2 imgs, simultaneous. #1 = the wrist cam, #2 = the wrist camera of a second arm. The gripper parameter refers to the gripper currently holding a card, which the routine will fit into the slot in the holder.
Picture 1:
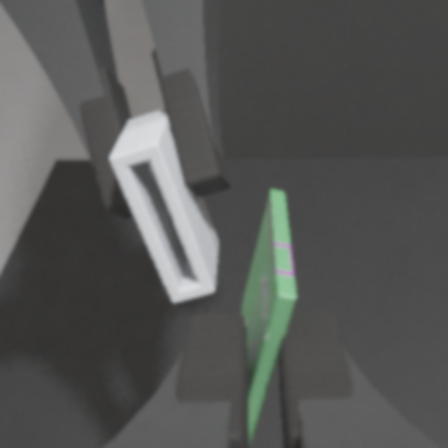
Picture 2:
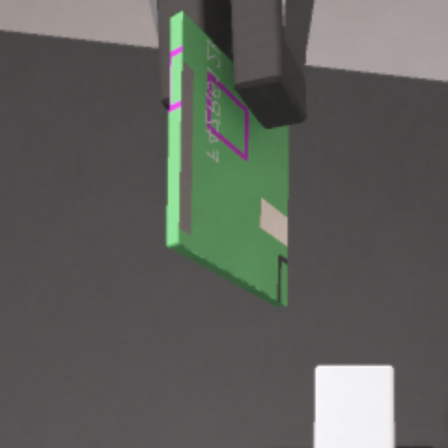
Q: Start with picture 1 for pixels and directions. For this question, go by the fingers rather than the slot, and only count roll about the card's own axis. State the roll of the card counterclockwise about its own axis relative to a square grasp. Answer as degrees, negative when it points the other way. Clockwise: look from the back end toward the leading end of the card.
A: -15
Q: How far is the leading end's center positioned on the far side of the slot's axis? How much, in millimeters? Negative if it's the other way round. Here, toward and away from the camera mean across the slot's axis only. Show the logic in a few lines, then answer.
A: Picture 1: leading end at [259, 259], slot at [165, 230]
Picture 2: leading end at [233, 279], slot at [354, 396]
Let g be the gap along the axis, d the offset away from picture 1's camera, and s the offset to the right in picture 1
s ≈ 17.1 mm
In picture 1 it looks 0.3 mm out along the axis: 0.43 g + 0.89 d - 0.14 s = 0.3
In picture 2 it looks 17.0 mm out along the axis: 0.97 g - 0.21 d - 0.1 s = 17.0
Solving: g = 18.1 mm, d = -5.7 mm
So: -5.7
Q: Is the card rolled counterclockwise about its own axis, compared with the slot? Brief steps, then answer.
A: Across its leading end, its midline runs from [253, 258] to [266, 260]
Matched to the slot, that would run from [253, 260] to [266, 257]
So it's rolled about 29° clockwise
So: No
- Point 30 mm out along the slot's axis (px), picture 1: [145, 314]
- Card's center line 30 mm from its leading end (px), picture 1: [263, 367]
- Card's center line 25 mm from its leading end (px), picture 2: [235, 117]
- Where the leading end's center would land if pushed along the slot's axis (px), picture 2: [232, 399]
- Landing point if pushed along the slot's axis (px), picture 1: [258, 215]
